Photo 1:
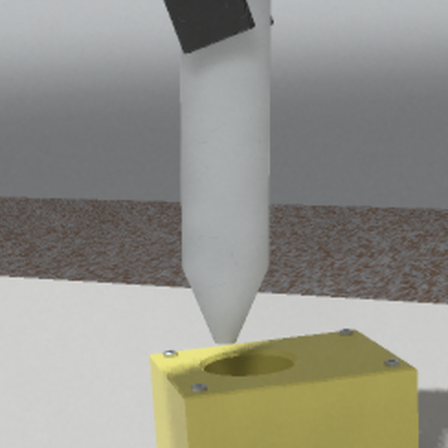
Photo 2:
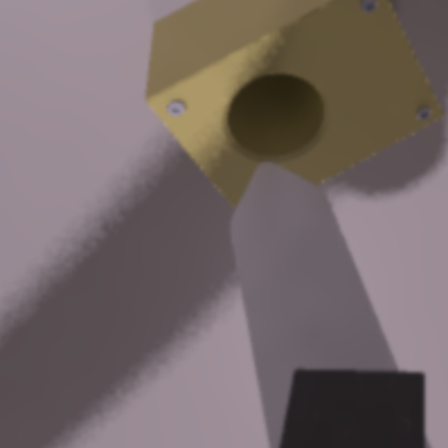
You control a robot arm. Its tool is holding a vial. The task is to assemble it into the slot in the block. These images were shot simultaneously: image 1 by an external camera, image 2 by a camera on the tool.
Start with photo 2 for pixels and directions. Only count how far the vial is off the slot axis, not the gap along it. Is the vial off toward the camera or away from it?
away

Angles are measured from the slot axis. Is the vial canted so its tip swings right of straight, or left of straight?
Left

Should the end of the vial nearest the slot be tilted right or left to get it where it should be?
right

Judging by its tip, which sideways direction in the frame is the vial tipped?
Left

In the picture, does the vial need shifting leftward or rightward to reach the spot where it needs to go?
It needs shifting rightward.
